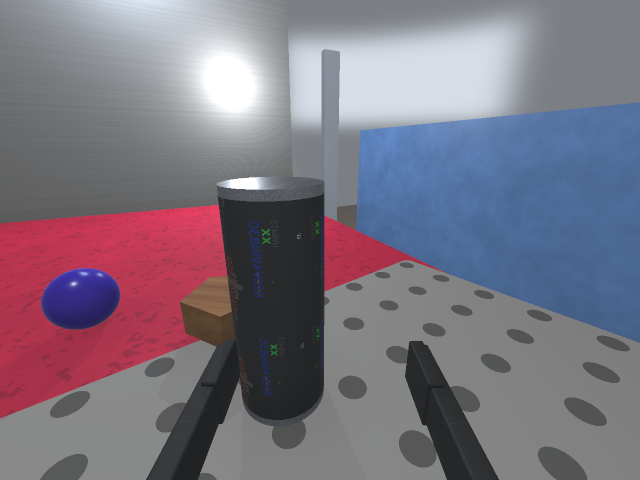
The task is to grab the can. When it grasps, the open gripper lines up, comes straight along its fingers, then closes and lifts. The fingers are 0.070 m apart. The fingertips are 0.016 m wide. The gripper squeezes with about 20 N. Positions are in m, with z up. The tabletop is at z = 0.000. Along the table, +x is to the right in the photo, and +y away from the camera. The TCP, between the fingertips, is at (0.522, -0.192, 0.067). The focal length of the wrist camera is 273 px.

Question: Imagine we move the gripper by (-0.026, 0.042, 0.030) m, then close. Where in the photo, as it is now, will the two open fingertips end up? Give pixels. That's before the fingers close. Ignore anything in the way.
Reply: (205, 253) and (338, 253)

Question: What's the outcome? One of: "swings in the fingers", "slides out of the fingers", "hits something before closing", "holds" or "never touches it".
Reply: holds

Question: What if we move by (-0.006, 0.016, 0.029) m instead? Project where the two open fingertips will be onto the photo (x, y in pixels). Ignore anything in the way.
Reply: (228, 278) and (388, 279)

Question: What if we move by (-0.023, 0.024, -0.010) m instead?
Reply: (208, 340) and (345, 340)

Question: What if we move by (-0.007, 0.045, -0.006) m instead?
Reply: (250, 310) and (370, 310)
